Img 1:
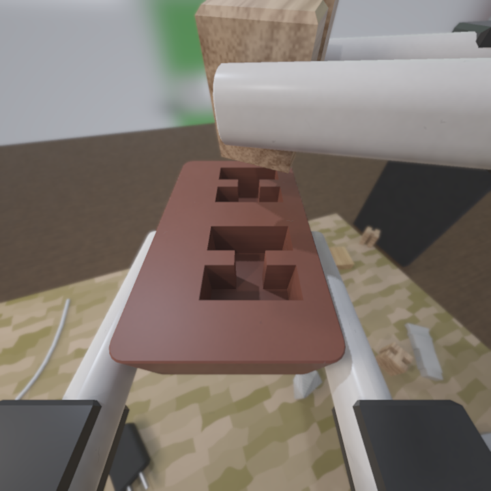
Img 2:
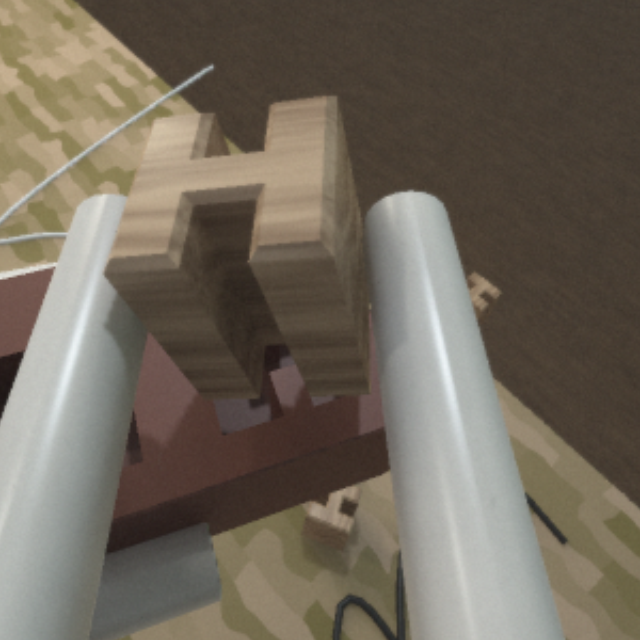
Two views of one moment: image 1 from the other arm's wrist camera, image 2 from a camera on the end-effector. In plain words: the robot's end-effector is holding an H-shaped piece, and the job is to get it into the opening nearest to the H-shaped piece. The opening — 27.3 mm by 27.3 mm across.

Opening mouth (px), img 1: (248, 182)
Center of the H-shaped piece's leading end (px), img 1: (265, 145)
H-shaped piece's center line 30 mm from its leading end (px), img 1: (271, 29)
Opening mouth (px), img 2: (275, 345)
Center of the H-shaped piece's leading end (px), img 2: (292, 326)
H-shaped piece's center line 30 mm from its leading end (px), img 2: (240, 203)
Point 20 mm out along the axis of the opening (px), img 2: (274, 282)
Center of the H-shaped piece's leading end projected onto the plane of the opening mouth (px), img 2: (291, 372)
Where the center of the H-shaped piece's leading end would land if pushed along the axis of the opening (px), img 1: (262, 181)

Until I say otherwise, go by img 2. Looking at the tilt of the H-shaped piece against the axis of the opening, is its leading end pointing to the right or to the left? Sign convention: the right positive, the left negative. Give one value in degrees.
13

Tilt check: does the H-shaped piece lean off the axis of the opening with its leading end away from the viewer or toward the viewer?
Away

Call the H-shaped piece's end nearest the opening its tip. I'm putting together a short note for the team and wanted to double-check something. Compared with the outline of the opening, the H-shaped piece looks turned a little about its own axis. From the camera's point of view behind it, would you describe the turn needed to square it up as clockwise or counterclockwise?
Counterclockwise

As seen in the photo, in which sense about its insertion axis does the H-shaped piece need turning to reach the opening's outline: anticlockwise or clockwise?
anticlockwise

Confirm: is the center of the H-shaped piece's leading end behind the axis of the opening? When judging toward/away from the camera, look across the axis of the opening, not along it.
No

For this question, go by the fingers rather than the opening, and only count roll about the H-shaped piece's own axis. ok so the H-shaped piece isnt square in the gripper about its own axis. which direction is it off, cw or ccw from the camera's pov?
cw

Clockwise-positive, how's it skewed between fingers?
+4°

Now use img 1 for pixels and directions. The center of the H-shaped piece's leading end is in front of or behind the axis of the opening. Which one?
Behind

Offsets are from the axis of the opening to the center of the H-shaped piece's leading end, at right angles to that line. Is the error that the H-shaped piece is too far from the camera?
Yes
